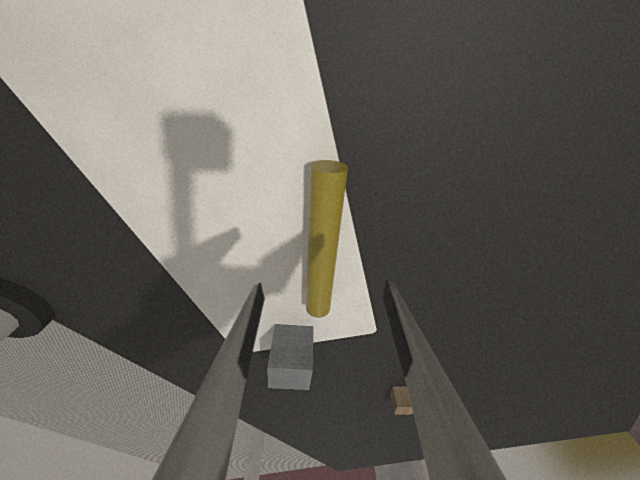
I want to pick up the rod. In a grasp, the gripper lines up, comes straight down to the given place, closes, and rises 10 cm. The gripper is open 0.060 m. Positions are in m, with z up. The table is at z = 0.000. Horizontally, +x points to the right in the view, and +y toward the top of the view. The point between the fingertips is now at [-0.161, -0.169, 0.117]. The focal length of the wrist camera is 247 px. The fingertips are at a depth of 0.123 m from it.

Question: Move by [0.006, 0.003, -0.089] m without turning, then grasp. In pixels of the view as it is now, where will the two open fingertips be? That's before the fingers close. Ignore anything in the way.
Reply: [290, 201] and [367, 200]

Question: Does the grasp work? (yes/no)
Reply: no

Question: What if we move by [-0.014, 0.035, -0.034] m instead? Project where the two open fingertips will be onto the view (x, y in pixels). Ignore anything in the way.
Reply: [238, 195] and [353, 193]

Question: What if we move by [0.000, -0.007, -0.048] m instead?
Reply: [277, 244] and [367, 242]

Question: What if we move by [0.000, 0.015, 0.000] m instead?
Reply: [258, 269] and [388, 267]

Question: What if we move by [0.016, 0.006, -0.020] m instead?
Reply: [297, 256] and [406, 254]
